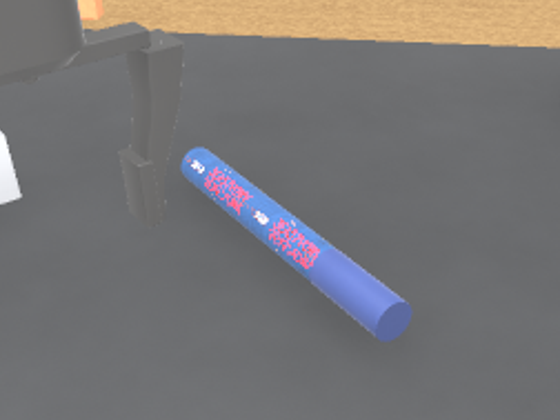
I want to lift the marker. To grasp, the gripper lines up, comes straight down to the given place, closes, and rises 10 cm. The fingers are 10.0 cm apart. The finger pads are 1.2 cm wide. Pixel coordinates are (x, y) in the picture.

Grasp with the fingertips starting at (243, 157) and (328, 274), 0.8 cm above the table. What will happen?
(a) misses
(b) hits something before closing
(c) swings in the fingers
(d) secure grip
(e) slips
b
